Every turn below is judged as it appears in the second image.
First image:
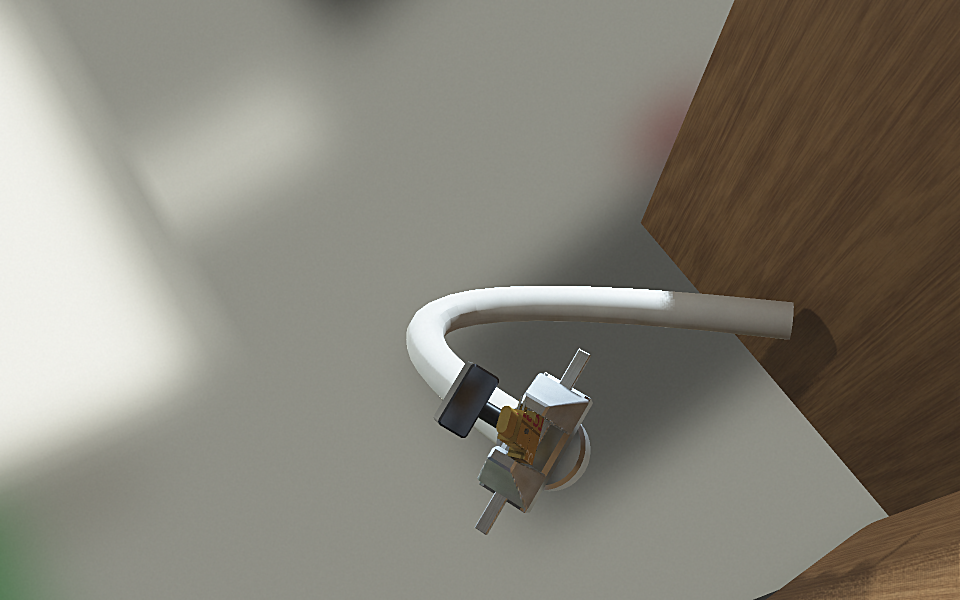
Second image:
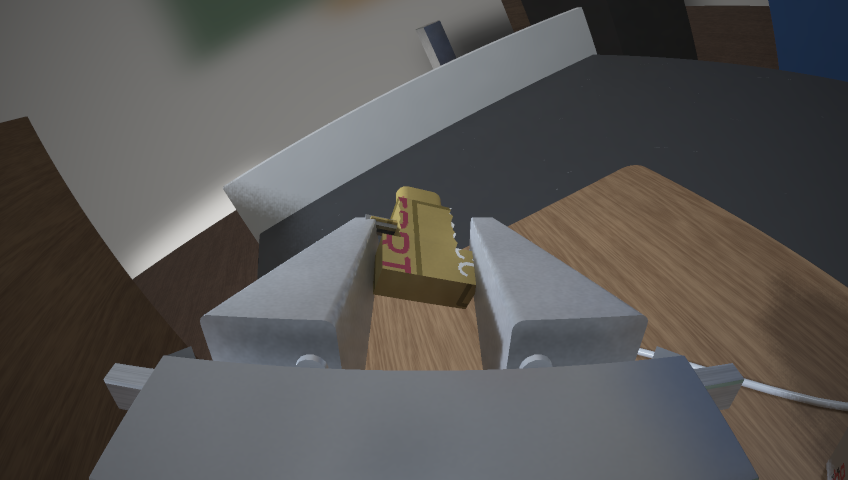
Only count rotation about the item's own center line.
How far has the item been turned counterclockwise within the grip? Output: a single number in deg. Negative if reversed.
-18.1
